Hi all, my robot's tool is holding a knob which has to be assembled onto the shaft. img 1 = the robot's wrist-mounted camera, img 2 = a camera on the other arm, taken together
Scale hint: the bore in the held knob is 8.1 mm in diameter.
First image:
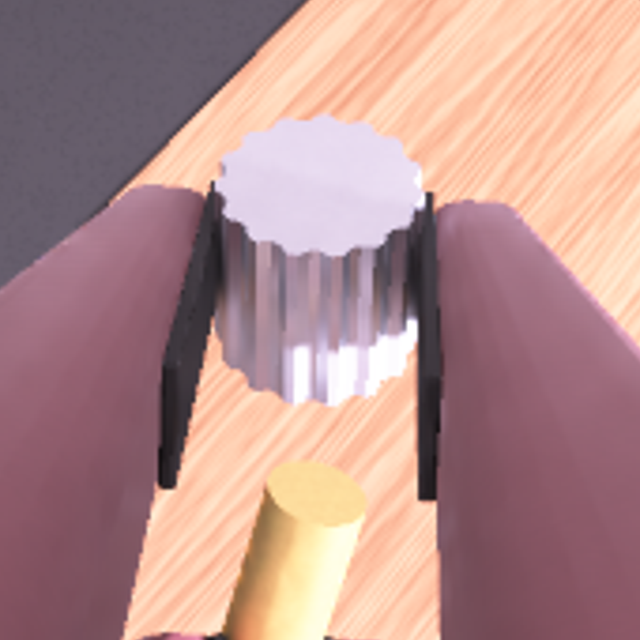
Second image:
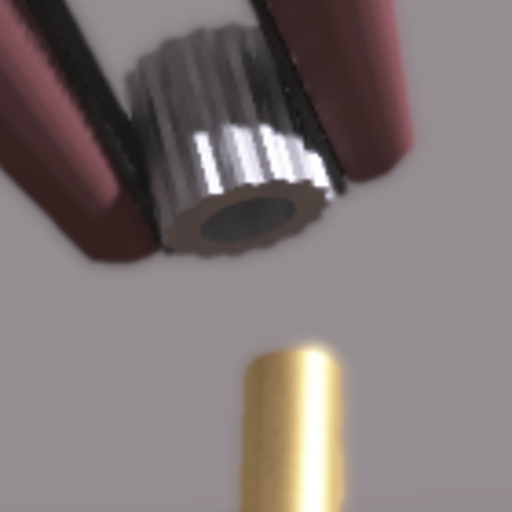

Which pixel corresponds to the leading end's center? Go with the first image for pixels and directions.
x=315, y=331
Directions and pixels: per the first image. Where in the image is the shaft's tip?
x=317, y=492
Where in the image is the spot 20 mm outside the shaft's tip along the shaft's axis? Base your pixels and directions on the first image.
x=386, y=273
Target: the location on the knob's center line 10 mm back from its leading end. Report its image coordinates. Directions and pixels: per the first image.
x=318, y=231
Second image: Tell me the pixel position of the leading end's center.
x=248, y=220
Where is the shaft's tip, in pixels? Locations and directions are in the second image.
x=293, y=373
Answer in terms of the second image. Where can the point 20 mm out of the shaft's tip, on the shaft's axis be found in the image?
x=298, y=165
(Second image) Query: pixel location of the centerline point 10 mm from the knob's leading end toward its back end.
x=218, y=114
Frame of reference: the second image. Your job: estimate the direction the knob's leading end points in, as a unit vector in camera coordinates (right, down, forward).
[0.25, 0.91, -0.34]
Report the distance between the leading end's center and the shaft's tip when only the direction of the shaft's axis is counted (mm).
14 mm
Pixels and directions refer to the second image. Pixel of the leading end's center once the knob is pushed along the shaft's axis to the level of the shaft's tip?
x=242, y=373
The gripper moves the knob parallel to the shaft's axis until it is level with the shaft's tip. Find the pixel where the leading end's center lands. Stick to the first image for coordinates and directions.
x=266, y=489
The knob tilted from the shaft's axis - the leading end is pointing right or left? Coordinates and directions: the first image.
right
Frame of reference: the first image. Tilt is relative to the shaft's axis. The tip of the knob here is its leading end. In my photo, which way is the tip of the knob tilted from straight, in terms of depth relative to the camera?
Away from the camera
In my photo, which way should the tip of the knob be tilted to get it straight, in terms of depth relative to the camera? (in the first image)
Toward the camera
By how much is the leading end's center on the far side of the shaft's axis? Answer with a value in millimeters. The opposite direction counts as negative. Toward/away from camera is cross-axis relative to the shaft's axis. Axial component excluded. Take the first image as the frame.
-2
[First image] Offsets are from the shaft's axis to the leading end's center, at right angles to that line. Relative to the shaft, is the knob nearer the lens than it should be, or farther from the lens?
Nearer
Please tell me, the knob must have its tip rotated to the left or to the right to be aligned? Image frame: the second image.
To the left.
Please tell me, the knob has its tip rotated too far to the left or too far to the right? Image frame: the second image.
Too far to the right.
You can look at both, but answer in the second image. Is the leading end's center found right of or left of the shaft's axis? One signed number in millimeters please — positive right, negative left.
-4
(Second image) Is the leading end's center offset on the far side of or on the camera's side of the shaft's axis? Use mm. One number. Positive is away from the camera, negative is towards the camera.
0
